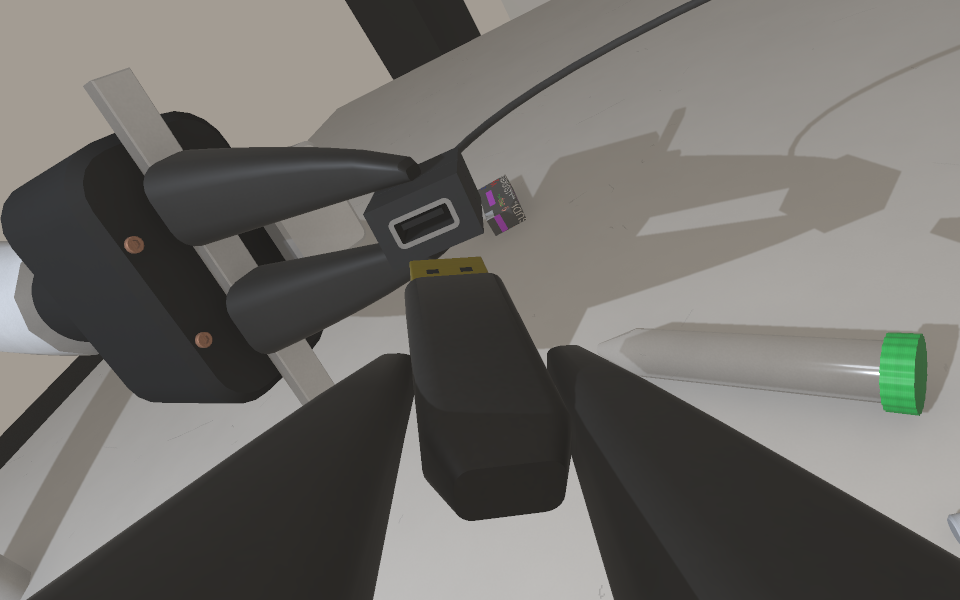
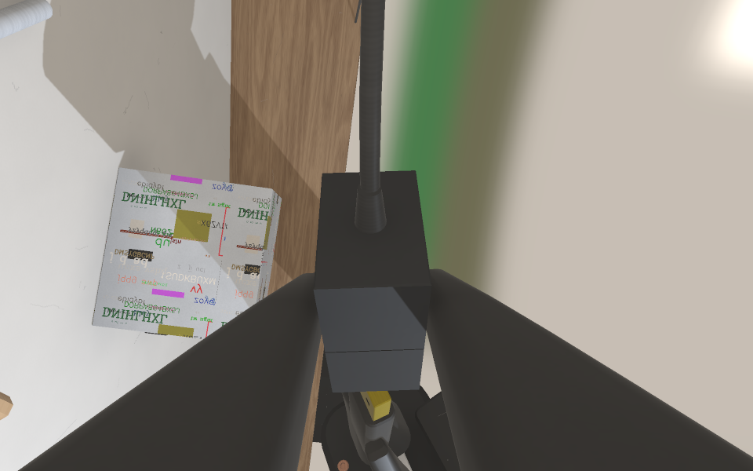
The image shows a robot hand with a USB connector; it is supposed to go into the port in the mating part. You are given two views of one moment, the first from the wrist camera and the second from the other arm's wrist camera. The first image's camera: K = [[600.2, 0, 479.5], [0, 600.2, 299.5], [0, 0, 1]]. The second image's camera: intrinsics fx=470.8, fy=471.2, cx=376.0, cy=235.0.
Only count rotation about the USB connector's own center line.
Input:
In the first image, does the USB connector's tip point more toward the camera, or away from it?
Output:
Away
